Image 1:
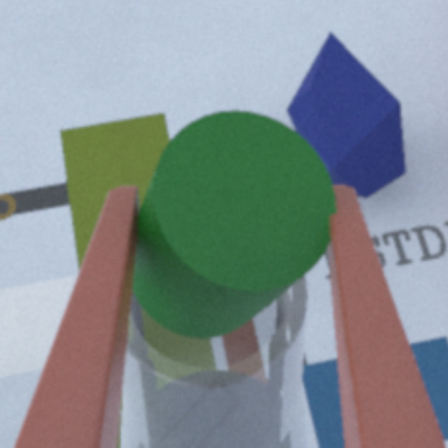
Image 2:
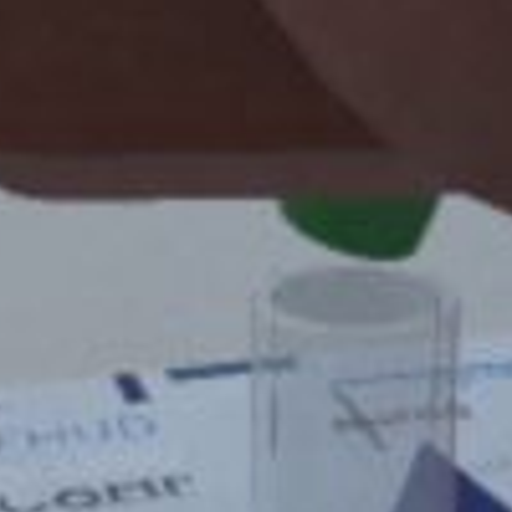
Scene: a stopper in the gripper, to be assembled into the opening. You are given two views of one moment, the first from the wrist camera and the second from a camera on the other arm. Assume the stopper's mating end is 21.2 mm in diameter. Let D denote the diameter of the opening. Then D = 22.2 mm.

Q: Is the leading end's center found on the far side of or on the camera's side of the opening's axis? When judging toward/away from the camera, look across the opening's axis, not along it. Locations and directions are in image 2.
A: camera's side
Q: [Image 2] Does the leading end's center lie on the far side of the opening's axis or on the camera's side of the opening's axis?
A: camera's side
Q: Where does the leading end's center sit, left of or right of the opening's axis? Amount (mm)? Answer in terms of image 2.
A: 0.9 mm left
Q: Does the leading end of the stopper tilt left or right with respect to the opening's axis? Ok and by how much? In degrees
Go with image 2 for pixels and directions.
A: 16 degrees left
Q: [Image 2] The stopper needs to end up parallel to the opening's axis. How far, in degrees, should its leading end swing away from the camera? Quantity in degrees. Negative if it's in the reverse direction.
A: -8
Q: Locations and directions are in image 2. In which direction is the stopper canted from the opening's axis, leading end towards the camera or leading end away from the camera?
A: away
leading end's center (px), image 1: (198, 265)
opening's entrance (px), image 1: (208, 291)
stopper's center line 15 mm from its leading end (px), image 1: (227, 224)
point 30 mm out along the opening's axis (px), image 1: (204, 171)
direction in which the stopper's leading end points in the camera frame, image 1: [-0.27, 0.55, 0.79]
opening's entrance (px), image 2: (355, 295)
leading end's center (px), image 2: (349, 221)
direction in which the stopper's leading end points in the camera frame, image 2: [-0.31, 0.80, 0.51]
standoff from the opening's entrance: 10.8 mm
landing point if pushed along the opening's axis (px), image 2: (348, 300)
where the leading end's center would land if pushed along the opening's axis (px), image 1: (200, 305)
